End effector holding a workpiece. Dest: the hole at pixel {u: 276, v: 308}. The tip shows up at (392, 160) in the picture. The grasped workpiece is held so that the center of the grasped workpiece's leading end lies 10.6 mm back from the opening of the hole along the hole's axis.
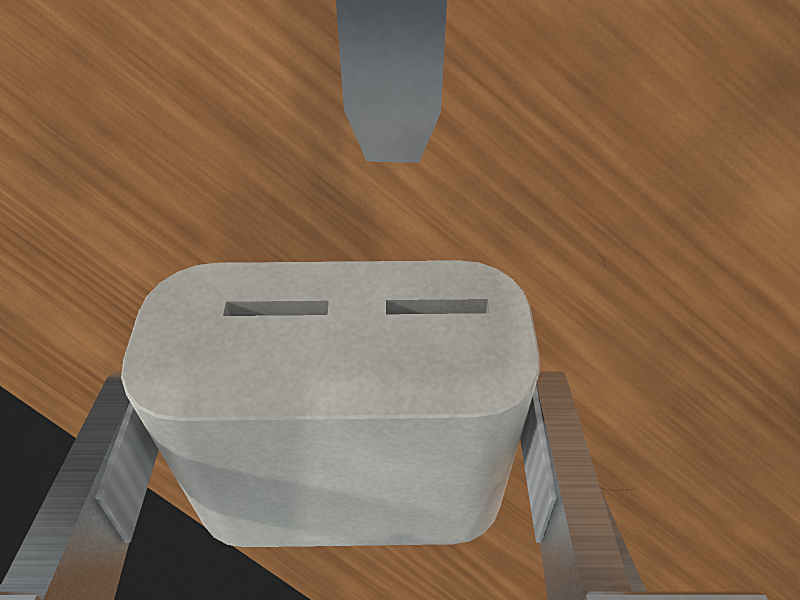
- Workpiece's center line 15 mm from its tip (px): (392, 56)
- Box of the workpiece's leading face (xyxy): [366, 159, 419, 162]
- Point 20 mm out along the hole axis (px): (249, 188)
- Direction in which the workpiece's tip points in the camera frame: [0.00, 0.65, 0.76]
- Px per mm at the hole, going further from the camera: 5.9
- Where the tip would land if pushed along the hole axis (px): (393, 219)
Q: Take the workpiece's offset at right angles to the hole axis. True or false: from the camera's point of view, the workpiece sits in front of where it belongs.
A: False
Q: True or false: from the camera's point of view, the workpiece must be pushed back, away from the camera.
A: False
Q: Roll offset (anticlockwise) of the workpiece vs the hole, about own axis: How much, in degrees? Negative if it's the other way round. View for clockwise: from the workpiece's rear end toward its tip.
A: -3
